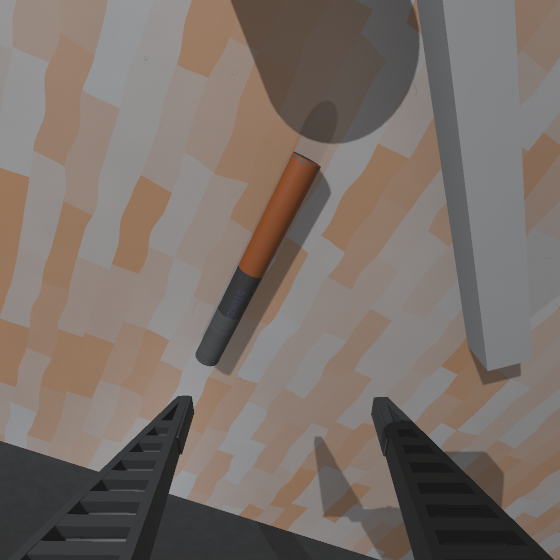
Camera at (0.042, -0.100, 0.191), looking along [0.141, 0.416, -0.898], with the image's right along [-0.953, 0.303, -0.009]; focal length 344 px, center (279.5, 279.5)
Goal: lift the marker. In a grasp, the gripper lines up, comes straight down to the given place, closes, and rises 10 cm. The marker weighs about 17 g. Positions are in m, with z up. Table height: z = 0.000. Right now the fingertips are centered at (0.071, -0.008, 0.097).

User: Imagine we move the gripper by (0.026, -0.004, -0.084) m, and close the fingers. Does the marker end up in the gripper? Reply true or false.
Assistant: false
